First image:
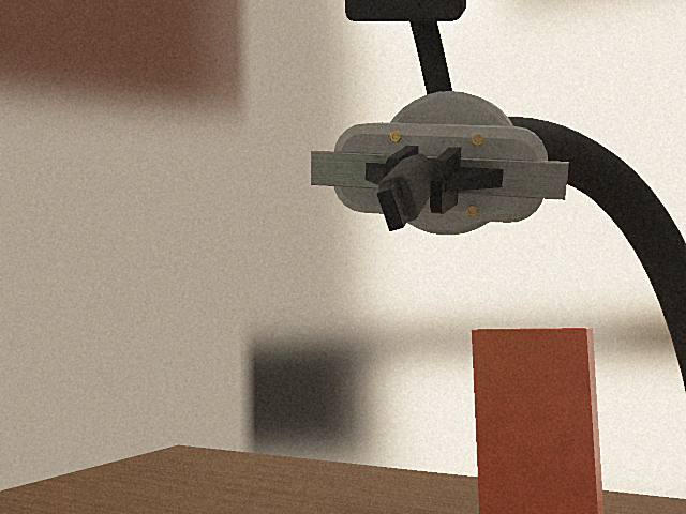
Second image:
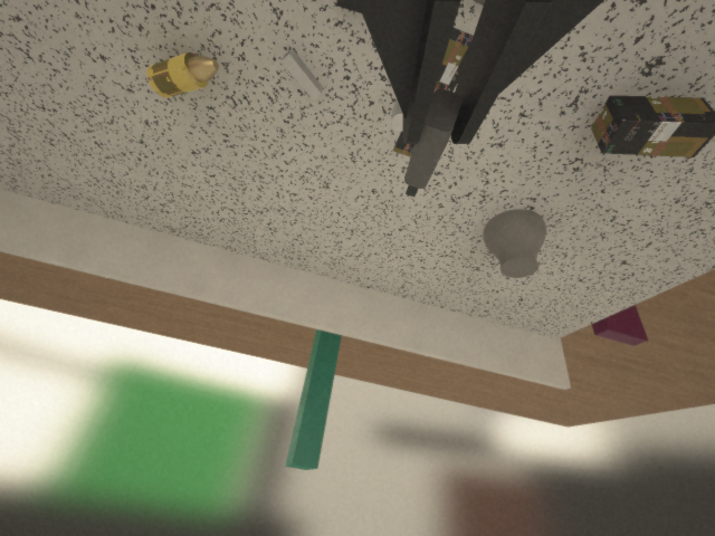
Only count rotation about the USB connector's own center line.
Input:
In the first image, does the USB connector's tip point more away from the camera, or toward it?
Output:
Toward
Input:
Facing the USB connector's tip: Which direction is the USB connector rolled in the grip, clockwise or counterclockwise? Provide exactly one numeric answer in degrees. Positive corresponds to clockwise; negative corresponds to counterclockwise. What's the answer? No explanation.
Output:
-20
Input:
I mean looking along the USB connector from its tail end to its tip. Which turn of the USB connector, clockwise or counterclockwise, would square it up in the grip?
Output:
Counterclockwise
